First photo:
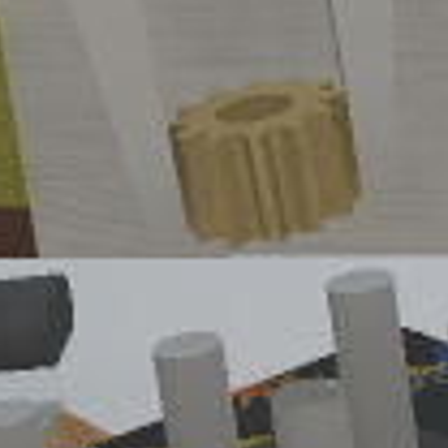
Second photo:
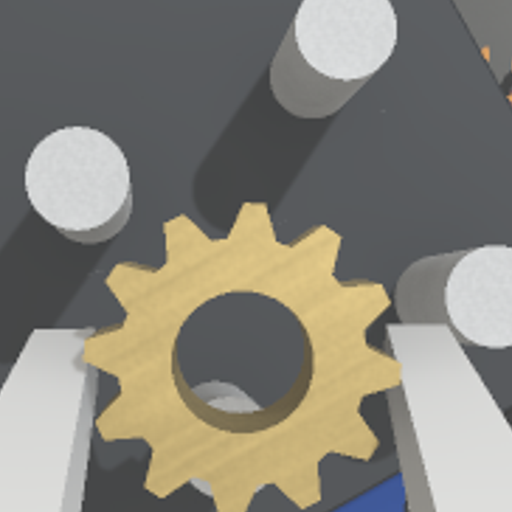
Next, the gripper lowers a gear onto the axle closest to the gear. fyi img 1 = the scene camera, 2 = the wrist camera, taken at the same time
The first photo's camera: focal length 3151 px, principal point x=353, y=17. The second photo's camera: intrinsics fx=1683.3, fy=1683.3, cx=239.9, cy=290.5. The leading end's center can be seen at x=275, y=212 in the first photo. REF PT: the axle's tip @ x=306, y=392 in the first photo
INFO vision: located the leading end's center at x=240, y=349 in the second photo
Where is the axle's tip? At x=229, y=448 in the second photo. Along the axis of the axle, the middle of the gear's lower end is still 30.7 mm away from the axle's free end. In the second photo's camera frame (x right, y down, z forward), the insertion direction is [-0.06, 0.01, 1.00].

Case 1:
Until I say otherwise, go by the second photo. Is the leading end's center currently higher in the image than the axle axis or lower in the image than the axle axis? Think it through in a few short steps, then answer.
Leading end at x=240, y=349, axle at x=229, y=448
Gap along the axis ≈ 30.7 mm
Pushed straight on, it lands at x=227, y=343
Its miss has a component of 104.9 px up in the image
Scale that way ≈ 7.49 px/mm
Offset = 104.9 / 7.49 = 14.0 mm
Answer: Higher

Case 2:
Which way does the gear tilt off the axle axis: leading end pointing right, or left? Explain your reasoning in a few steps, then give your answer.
Leading end at x=240, y=349
20 mm back along its center line: x=242, y=361
If it were straight, that would be at x=251, y=354
The difference has a component of 8.5 px left
At about 9.63 px/mm, that's 8.5 / 9.63 = 0.9 mm
Its tail end leans asin(0.9 / 20) = 3° that way, so its leading end points right
Answer: Right

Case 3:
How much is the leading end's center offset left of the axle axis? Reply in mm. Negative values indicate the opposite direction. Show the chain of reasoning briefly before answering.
Leading end at x=240, y=349, axle at x=229, y=448
Gap along the axis ≈ 30.7 mm
Pushed straight on, it lands at x=227, y=343
Its miss has a component of 2.1 px left
Scale that way ≈ 7.47 px/mm
Offset = 2.1 / 7.47 = 0.3 mm
Answer: +0.3
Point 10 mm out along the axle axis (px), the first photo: x=298, y=341
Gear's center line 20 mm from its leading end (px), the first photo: x=254, y=111
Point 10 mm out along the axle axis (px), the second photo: x=233, y=454
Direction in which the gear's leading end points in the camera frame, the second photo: [-0.01, -0.03, 1.00]
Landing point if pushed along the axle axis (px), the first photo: x=298, y=366
